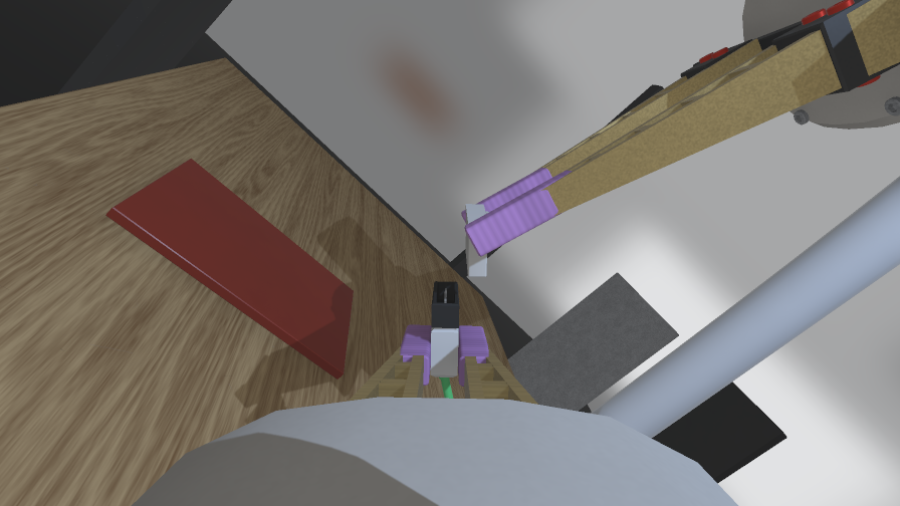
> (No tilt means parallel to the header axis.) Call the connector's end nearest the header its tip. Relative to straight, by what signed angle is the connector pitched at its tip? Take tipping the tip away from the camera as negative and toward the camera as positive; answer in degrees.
-9°

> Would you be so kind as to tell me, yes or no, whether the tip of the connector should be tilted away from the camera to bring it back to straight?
No

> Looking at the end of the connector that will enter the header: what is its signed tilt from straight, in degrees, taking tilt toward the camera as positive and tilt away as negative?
-9°

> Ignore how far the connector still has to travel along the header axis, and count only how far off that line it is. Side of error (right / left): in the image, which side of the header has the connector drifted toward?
Right

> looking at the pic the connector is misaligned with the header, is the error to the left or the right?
to the right

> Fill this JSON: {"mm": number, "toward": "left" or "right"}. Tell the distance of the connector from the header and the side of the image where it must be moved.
{"mm": 9.2, "toward": "left"}
